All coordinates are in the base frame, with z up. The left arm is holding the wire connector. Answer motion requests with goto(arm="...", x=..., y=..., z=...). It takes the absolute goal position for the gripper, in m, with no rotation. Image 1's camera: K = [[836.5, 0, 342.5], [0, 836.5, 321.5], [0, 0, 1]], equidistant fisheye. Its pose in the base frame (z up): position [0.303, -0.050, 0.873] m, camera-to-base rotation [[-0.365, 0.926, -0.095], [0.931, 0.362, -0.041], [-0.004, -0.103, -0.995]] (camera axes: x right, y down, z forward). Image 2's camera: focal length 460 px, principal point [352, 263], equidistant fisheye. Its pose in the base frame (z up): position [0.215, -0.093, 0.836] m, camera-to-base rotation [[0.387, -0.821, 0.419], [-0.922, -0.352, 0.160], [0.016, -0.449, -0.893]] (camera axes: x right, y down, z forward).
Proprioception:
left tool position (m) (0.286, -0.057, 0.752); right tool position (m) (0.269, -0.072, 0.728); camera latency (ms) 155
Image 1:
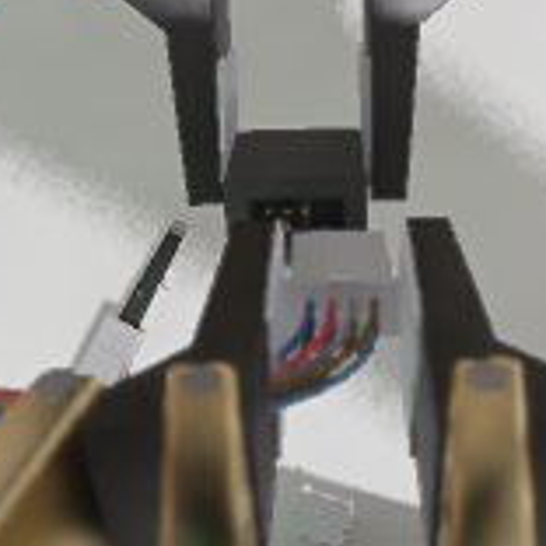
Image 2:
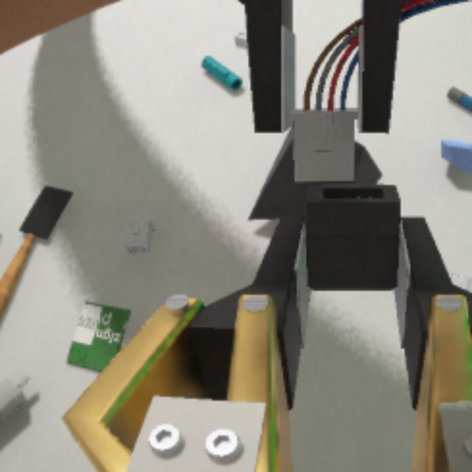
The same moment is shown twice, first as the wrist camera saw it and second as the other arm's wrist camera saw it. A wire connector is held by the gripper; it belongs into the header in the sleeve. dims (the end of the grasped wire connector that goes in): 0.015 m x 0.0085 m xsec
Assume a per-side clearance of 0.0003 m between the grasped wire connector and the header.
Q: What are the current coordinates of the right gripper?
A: (0.269, -0.072, 0.728)
